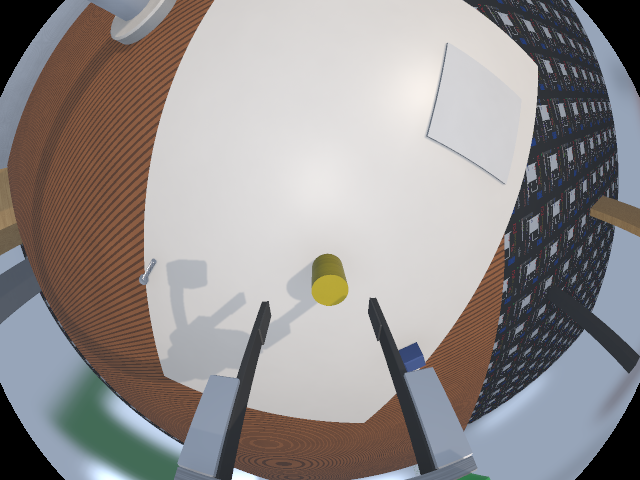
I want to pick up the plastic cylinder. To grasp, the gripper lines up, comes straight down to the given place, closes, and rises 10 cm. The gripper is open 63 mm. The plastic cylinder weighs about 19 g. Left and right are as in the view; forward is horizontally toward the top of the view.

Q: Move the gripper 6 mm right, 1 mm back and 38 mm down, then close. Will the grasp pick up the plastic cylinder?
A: Yes

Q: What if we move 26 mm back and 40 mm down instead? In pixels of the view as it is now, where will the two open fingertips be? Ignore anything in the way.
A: (281, 305) and (355, 302)

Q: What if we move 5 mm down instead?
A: (271, 304) and (367, 300)

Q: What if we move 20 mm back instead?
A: (273, 331) and (365, 328)

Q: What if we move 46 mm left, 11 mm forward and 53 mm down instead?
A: (228, 258) and (300, 257)

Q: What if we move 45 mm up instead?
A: (255, 362) and (386, 357)

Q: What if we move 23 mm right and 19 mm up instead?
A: (305, 329) and (412, 320)

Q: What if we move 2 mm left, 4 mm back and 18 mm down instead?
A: (272, 297) and (360, 295)

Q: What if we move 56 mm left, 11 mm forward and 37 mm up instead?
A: (162, 322) and (268, 333)
